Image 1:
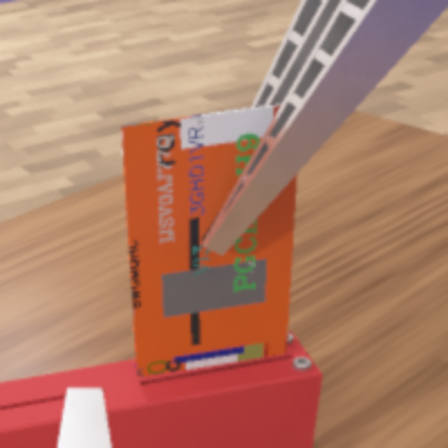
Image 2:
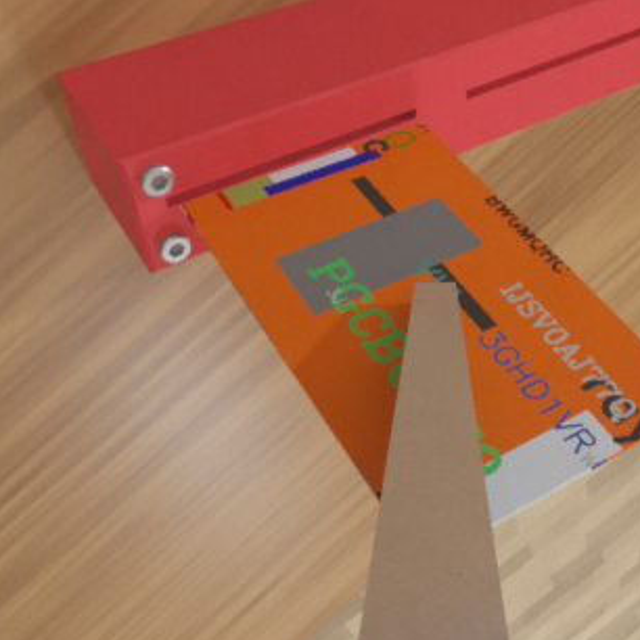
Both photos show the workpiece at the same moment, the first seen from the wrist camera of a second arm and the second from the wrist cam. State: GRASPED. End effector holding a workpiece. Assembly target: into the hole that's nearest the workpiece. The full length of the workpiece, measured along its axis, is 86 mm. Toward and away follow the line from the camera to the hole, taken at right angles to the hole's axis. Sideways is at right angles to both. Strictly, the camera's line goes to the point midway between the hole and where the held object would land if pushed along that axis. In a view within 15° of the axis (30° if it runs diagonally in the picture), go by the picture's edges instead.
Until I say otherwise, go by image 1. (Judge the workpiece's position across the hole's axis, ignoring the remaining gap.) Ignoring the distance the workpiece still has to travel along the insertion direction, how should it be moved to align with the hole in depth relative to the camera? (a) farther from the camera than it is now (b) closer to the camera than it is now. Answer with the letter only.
b
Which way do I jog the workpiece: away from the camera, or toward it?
toward
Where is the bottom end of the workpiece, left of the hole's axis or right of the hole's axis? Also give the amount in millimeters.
Left, 1.8 mm
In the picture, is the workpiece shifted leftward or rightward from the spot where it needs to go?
It's shifted leftward.
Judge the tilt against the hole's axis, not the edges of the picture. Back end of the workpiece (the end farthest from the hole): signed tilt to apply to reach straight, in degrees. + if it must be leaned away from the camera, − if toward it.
-4.8°
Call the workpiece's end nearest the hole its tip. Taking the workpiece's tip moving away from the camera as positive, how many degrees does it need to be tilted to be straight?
4.8°
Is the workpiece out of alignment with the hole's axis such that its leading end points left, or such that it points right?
Right
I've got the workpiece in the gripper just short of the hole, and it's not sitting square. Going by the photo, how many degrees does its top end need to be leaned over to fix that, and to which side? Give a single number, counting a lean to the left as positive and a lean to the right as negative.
-1.5°
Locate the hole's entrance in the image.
(217, 369)
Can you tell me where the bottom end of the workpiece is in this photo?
(212, 365)
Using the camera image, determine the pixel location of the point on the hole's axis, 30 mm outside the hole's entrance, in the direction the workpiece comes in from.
(219, 296)
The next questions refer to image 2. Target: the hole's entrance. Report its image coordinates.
(298, 155)
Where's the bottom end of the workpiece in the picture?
(308, 162)
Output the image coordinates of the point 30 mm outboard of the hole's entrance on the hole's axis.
(373, 235)
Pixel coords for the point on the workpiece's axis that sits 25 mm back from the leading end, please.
(370, 236)
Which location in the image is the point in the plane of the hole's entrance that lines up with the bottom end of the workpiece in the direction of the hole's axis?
(305, 159)
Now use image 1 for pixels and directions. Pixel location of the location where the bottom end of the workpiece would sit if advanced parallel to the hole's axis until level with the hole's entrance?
(212, 367)
